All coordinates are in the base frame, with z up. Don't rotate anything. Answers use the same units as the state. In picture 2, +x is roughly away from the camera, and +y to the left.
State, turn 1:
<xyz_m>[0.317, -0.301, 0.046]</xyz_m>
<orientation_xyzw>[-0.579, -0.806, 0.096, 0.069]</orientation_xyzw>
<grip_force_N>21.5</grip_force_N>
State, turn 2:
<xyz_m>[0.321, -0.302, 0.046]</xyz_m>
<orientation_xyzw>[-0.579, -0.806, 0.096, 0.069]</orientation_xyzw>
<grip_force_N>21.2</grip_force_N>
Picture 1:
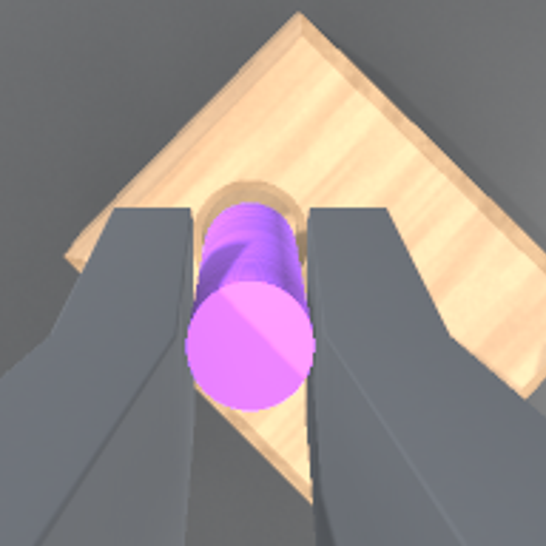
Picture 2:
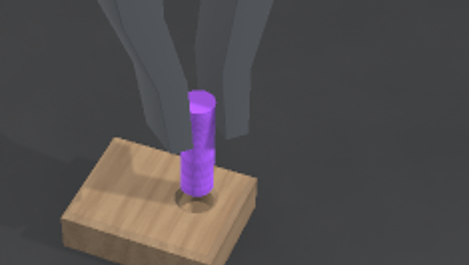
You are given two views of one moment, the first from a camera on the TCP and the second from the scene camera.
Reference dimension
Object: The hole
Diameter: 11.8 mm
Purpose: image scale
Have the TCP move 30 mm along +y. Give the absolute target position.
[0.321, -0.272, 0.046]
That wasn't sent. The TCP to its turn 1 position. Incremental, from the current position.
[-0.004, 0.001, 0.000]
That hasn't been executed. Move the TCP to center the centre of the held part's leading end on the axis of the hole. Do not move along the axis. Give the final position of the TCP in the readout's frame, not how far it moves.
[0.321, -0.302, 0.046]
